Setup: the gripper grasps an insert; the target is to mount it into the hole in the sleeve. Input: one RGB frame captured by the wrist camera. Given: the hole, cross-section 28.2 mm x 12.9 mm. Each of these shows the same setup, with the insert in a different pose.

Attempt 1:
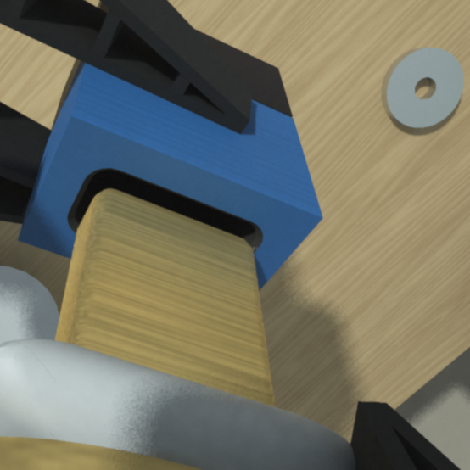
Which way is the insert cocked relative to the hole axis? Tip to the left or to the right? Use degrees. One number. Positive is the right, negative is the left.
0

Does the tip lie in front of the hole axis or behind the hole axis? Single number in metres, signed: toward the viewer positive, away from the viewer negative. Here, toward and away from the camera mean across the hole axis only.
0.0003

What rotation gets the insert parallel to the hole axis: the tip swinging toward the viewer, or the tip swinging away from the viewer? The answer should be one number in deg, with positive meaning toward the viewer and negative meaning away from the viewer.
0

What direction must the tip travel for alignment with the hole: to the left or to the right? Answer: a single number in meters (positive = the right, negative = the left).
0.0000
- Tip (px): [165, 237]
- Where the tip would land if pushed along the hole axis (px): [165, 228]

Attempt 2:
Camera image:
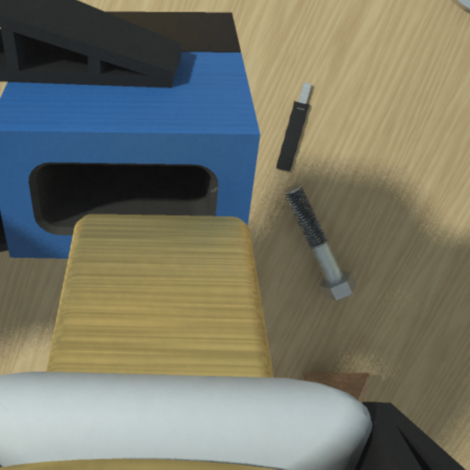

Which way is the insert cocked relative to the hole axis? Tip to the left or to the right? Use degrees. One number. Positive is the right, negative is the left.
0

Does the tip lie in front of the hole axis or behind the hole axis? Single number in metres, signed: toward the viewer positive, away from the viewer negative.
-0.0022

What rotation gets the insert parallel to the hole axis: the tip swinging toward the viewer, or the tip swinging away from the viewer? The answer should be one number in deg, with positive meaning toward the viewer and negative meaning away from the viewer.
0

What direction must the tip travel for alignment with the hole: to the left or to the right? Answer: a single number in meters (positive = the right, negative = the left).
-0.0064
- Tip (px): [161, 241]
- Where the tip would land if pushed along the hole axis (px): [162, 214]

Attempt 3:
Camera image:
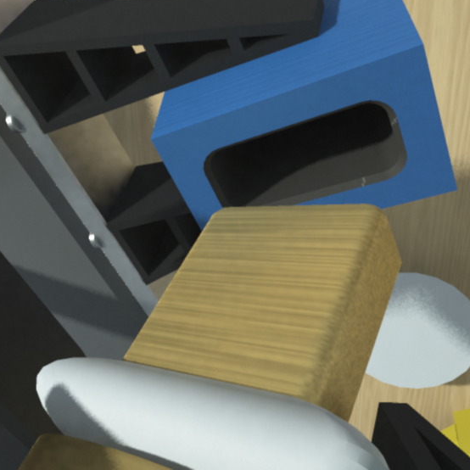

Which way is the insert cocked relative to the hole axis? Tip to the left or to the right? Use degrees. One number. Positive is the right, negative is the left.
21

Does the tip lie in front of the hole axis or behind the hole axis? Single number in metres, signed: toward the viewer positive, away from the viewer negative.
-0.0022

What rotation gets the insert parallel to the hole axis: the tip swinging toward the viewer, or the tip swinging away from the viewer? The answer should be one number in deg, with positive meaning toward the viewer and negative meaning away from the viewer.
-5

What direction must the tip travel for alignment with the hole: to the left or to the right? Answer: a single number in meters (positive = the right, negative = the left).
0.0005
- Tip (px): [302, 233]
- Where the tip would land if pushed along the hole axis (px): [298, 175]

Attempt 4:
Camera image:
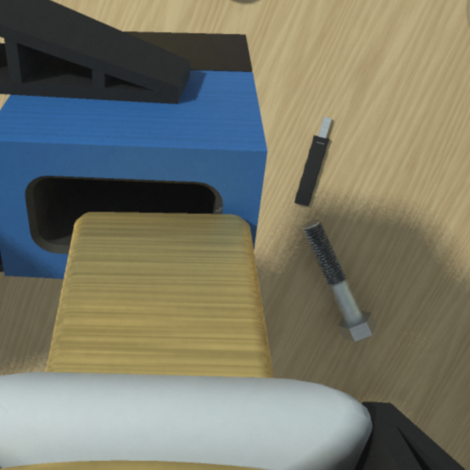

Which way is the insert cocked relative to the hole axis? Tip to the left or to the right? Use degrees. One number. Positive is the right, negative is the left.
-3

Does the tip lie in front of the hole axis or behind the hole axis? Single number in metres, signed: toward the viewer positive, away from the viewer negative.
-0.0019

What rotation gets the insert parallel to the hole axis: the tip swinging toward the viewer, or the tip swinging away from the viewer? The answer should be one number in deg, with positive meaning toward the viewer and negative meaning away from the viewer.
-4

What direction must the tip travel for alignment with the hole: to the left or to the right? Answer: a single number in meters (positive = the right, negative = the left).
-0.0063
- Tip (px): [161, 239]
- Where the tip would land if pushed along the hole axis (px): [162, 235]
